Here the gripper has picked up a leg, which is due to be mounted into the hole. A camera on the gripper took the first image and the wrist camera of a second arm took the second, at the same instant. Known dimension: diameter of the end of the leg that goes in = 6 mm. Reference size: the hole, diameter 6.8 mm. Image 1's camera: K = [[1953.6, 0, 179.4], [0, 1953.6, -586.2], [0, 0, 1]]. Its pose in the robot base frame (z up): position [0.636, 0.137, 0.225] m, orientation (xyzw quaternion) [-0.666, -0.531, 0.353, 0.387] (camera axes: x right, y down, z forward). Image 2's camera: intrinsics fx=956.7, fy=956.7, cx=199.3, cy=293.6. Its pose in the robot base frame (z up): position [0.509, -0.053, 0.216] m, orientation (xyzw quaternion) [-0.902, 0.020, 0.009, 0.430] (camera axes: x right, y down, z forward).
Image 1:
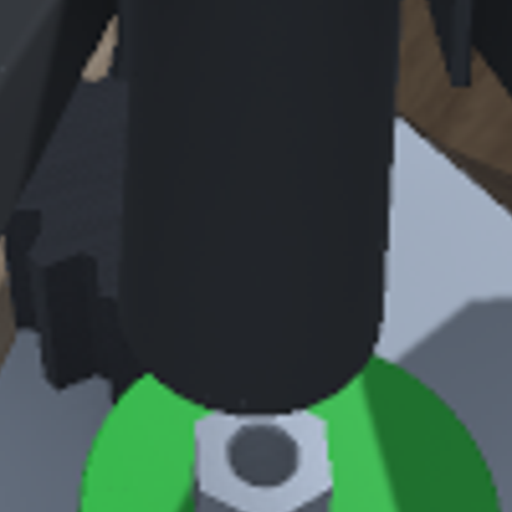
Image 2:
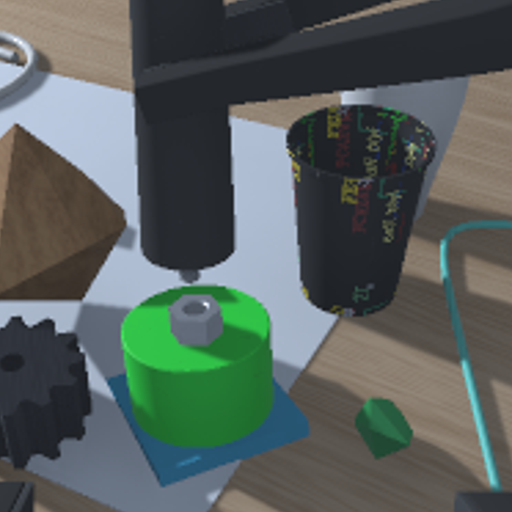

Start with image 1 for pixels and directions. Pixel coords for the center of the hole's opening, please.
(262, 454)
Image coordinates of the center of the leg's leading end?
(245, 371)
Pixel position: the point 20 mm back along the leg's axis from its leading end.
(254, 228)
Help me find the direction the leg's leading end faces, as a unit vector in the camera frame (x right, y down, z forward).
[-0.02, 0.90, 0.44]
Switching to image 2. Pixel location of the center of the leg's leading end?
(190, 277)
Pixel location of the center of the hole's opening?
(194, 307)
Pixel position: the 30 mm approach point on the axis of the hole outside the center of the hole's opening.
(186, 216)
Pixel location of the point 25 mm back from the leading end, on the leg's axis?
(186, 198)
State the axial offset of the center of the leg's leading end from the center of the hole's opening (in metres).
0.0117
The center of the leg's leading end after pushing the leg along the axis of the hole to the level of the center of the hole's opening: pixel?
(193, 311)
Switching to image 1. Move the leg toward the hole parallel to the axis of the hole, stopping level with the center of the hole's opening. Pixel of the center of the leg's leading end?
(241, 453)
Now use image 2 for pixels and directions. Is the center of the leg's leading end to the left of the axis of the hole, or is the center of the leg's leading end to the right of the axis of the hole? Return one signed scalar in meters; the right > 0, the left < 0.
-0.0006
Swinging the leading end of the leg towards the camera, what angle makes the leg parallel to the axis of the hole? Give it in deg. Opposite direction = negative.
0.5
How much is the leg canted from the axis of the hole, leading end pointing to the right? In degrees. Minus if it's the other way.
-2.3
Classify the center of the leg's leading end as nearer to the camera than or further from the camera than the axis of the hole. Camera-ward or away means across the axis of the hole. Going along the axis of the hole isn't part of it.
nearer
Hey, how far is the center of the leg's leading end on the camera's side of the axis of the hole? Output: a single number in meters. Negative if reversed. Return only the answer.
0.0021
